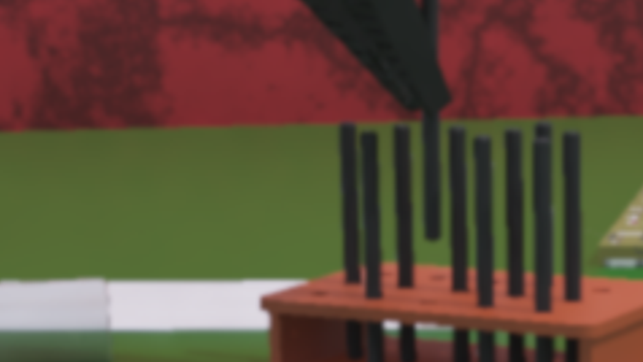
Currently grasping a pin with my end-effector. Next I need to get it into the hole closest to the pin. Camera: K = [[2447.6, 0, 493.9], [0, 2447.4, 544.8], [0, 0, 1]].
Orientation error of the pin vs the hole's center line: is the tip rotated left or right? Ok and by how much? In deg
1° left

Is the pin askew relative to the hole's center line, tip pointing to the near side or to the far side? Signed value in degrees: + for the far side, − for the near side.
0

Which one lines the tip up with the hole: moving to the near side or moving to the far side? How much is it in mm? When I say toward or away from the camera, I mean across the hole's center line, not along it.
Hard to tell from this view: somewhere between 5.0 mm to the near side and 10.0 mm to the far side. I'd look again from closer, or from another side.
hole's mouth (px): (429, 302)
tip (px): (432, 240)
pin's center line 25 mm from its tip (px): (431, 130)
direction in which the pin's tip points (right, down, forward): [0.01, 0.96, 0.27]
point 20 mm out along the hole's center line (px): (427, 216)
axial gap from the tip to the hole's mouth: 14.3 mm
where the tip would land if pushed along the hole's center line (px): (434, 301)
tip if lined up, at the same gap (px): (427, 240)
